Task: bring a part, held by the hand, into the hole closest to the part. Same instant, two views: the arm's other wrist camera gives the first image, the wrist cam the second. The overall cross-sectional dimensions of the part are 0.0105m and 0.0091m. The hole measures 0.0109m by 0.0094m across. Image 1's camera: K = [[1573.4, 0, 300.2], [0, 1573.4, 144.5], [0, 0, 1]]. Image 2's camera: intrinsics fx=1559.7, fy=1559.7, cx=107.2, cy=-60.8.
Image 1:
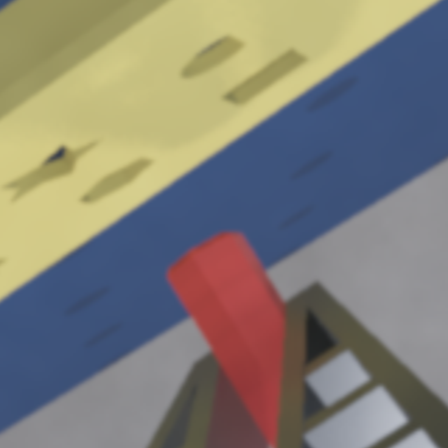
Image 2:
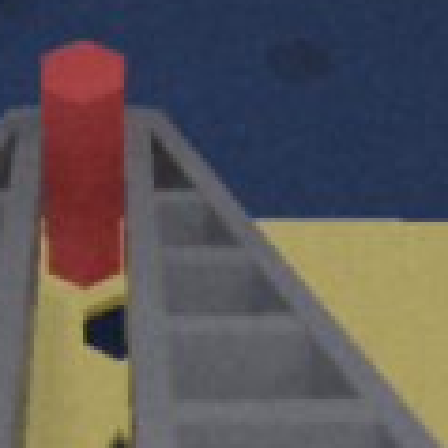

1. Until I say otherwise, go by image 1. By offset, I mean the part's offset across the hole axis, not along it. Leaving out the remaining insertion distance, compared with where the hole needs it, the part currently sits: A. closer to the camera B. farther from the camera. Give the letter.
A
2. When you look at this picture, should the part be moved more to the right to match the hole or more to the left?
left
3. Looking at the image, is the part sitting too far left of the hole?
No
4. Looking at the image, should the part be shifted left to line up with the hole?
Yes
